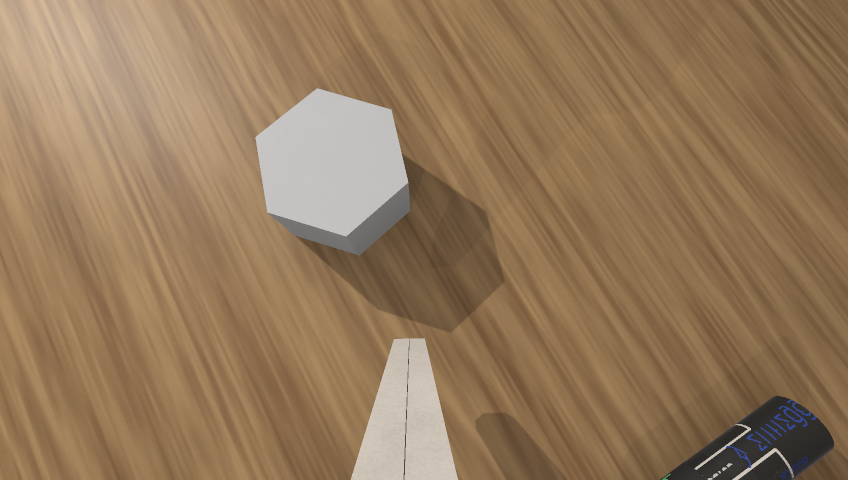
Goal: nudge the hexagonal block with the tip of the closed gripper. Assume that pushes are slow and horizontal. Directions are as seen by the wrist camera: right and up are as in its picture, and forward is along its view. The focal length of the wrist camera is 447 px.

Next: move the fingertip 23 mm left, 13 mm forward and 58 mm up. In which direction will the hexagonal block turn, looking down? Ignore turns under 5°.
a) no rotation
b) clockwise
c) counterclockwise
a

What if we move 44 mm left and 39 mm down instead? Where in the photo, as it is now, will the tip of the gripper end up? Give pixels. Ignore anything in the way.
[274, 467]

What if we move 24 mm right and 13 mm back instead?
[490, 357]
